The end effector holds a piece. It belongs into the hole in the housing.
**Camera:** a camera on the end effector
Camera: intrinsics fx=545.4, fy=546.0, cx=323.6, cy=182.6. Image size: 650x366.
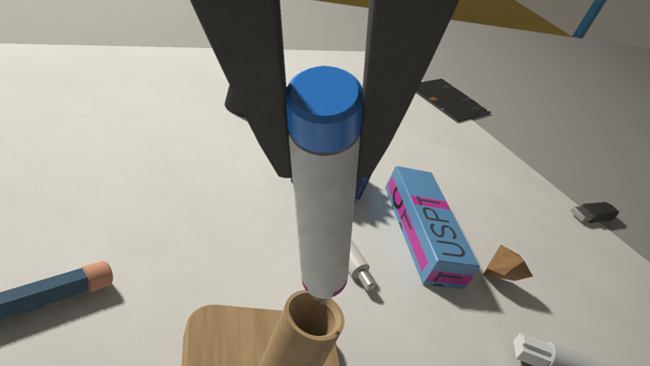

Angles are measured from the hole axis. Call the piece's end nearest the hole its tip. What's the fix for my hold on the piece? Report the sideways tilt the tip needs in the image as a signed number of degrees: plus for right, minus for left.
-10°

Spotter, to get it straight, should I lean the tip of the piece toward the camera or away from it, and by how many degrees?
Toward the camera, 26°

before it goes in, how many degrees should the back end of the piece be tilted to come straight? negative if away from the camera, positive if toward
-26°

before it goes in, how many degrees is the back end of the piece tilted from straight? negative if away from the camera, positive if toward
+26°

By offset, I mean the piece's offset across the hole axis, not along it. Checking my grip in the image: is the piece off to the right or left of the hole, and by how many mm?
Right, 1 mm

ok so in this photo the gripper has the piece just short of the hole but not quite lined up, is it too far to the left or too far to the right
too far to the right
